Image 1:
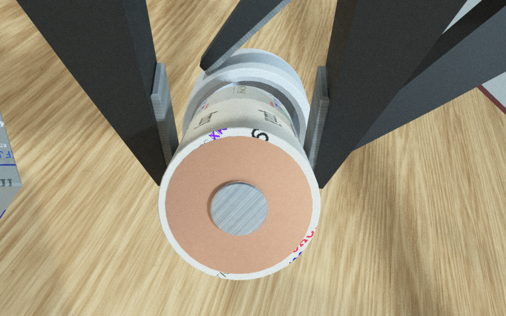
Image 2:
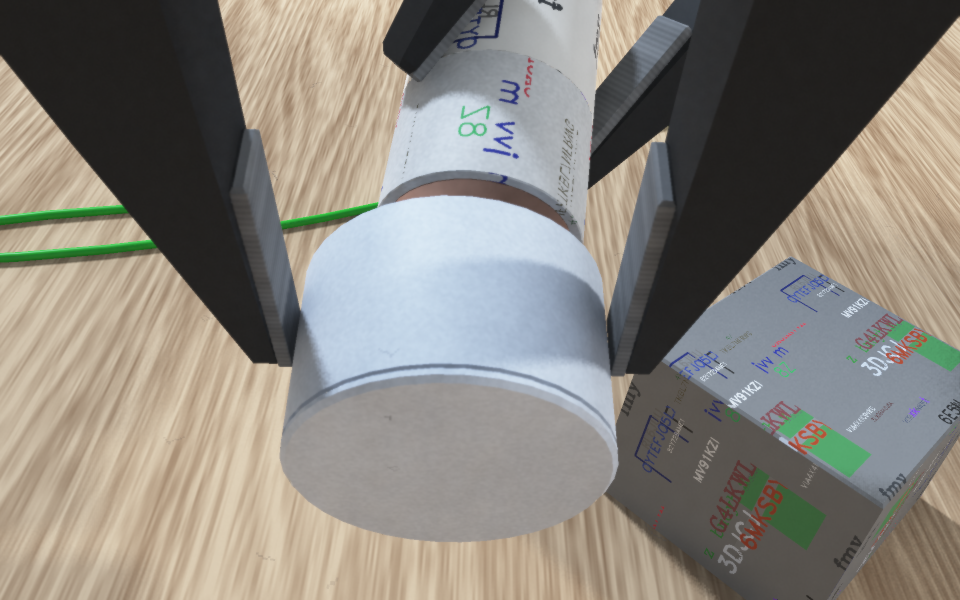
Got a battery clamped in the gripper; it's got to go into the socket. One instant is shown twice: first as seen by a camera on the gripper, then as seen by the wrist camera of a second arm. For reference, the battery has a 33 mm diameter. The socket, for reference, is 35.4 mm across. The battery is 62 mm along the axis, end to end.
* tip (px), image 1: (242, 137)
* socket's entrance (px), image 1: (248, 133)
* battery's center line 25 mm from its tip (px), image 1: (241, 159)
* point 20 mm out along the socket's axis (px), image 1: (247, 157)
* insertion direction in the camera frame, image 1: [0.00, -0.42, 0.91]
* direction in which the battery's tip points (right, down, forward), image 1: [-0.01, -0.27, 0.96]
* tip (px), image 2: (477, 240)
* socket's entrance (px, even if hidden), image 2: (454, 297)
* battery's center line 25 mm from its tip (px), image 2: (495, 121)
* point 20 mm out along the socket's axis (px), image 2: (457, 201)
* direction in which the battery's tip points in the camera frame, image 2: [-0.12, 0.84, -0.53]
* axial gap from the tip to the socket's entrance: 11.2 mm
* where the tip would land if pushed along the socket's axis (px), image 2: (477, 295)
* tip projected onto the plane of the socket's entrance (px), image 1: (242, 124)

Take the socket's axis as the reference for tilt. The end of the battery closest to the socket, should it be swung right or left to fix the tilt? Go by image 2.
It should be swung right.

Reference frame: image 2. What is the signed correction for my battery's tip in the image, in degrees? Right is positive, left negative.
6°

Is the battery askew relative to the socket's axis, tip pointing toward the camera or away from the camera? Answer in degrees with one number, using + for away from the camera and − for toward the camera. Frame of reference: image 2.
6

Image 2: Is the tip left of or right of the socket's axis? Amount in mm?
right, 3.5 mm

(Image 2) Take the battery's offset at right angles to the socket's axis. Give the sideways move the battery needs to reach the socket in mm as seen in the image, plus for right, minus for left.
-3.5 mm

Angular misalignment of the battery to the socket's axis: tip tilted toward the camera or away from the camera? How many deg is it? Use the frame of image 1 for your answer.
away, 9°

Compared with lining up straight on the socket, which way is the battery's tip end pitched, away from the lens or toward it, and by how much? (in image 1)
Away from the lens, 9°

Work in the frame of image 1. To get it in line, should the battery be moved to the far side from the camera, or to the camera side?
To the far side from the camera, 2.9 mm.

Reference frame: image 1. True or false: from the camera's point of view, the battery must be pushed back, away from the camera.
True
